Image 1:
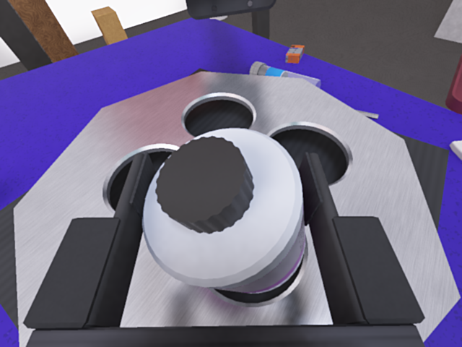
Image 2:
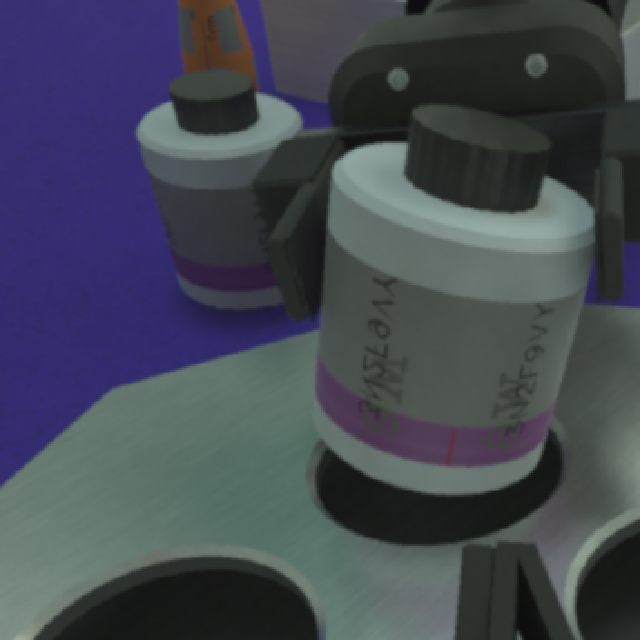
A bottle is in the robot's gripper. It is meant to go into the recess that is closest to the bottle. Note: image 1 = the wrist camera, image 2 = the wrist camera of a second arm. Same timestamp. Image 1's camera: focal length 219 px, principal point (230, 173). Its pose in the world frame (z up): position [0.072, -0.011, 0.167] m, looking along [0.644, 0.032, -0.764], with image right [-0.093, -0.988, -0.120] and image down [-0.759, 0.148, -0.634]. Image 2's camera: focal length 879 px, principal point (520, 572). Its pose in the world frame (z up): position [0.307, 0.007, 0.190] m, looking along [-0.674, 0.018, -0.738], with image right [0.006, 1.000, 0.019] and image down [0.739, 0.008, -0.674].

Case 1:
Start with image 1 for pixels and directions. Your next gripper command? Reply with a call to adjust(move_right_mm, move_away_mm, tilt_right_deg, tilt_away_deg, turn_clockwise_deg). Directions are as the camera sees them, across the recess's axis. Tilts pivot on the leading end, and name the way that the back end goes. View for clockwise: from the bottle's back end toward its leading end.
adjust(-1.7, -0.1, 14, 8, 0)
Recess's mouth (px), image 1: (248, 240)
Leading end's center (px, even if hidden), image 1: (251, 235)
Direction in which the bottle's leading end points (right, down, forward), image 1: [0.30, 0.48, 0.82]
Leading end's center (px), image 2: (429, 431)
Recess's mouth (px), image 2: (438, 456)
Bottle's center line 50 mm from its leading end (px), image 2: (462, 241)
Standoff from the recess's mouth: 7.8 mm
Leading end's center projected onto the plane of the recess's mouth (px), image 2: (432, 456)
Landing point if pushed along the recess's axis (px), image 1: (251, 240)
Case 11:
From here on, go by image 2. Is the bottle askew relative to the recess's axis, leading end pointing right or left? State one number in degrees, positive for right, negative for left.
-16
